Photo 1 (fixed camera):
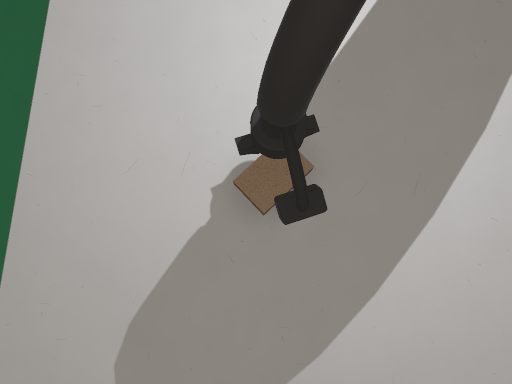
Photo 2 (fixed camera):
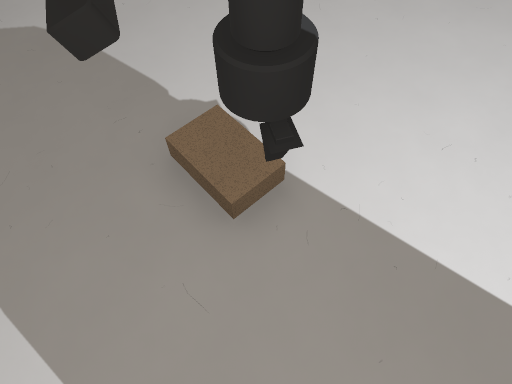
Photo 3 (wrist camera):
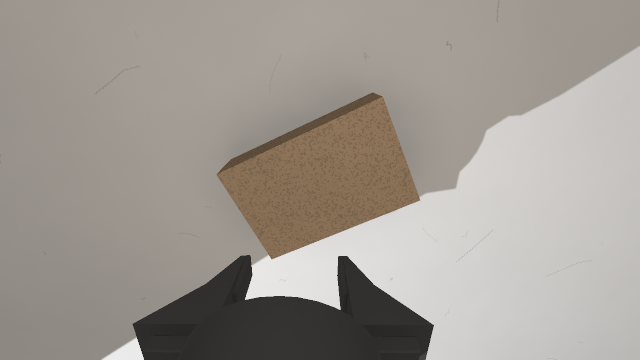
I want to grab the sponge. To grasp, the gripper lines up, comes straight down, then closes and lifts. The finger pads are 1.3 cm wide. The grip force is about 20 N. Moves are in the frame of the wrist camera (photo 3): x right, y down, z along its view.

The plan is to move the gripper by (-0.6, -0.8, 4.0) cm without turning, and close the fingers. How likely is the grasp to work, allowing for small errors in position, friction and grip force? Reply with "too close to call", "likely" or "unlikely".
unlikely
